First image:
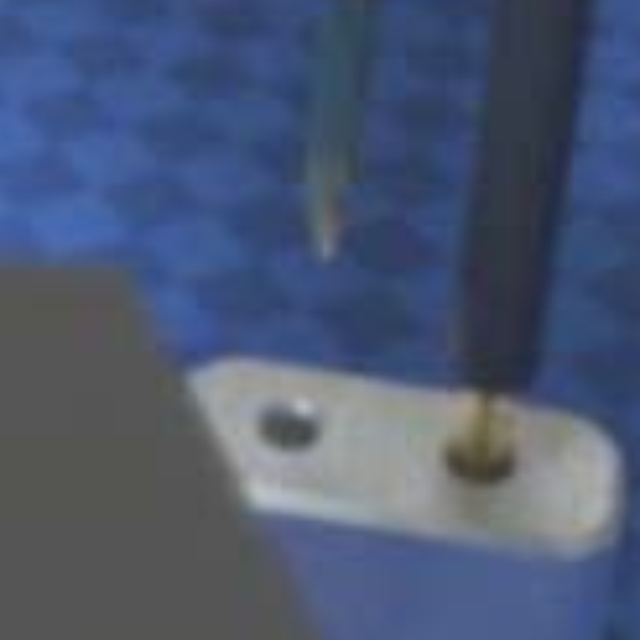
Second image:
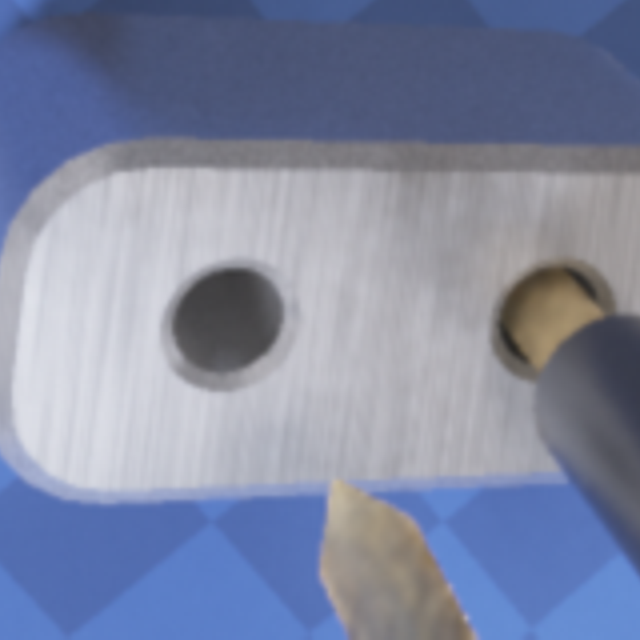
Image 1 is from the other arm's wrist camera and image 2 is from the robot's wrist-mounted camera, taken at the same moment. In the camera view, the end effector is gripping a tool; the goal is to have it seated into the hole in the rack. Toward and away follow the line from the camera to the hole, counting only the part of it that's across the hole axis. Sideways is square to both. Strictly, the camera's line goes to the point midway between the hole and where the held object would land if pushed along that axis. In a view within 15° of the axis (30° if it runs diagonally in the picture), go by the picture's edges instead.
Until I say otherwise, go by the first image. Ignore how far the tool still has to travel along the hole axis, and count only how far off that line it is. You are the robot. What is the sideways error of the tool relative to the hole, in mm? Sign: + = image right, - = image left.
+1.6 mm

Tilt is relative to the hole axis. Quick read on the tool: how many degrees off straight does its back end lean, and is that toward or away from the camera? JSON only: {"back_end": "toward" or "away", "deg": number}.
{"back_end": "toward", "deg": 2}

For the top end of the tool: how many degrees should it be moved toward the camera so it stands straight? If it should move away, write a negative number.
-2°
